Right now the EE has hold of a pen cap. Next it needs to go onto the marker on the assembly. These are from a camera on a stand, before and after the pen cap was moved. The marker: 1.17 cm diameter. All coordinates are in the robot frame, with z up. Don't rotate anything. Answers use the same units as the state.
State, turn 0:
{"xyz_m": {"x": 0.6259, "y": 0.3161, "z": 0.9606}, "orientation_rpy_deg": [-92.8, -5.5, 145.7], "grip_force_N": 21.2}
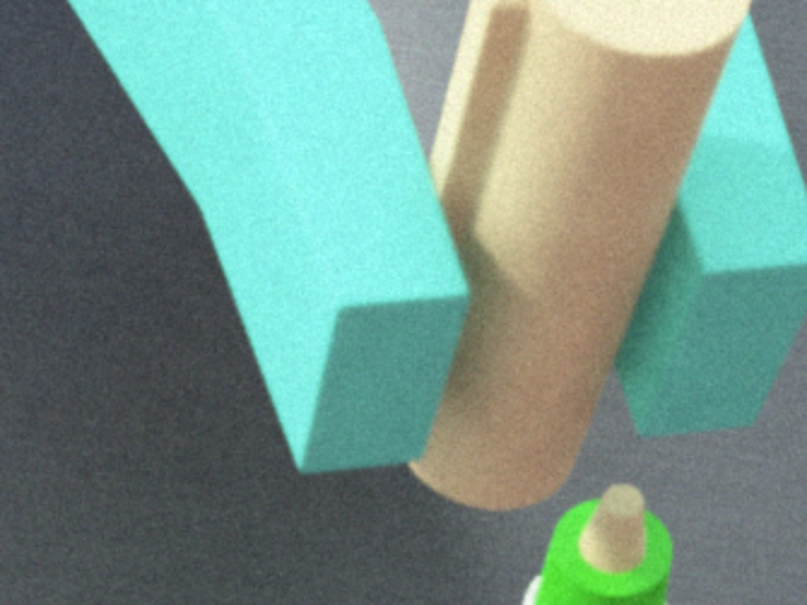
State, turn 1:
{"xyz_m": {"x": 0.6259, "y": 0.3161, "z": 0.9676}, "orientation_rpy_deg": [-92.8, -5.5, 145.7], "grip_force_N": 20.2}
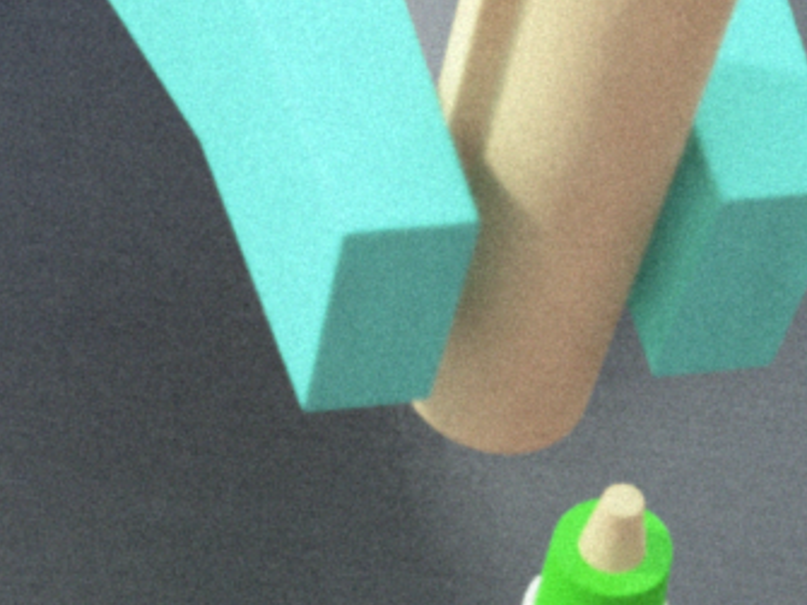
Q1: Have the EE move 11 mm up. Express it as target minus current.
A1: {"x": 0.0000, "y": 0.0000, "z": 0.0110}

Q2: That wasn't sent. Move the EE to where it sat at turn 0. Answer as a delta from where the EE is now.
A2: {"x": 0.0000, "y": 0.0000, "z": -0.0070}
